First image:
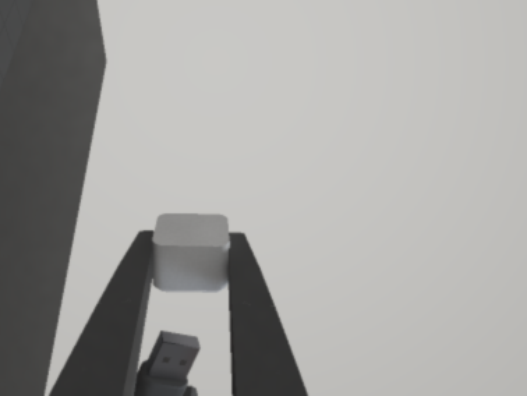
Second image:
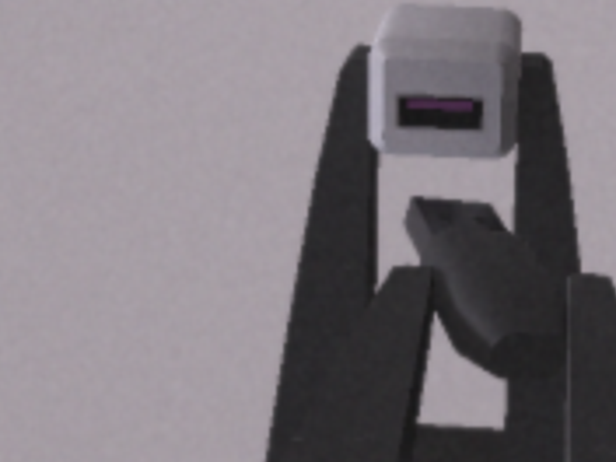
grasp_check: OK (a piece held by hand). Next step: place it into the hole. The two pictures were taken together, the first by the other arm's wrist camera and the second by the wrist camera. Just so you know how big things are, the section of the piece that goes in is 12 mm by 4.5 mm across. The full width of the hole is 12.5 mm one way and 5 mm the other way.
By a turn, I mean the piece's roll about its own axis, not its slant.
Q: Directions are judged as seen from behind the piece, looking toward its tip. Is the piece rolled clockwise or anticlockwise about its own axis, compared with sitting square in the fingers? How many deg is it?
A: 14 deg clockwise
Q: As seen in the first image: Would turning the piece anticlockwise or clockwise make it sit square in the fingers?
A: clockwise
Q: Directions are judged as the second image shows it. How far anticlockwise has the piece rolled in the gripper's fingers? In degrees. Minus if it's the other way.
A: -14
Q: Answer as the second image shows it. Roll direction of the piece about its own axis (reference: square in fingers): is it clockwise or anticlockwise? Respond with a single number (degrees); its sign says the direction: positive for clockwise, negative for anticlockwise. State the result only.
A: 14
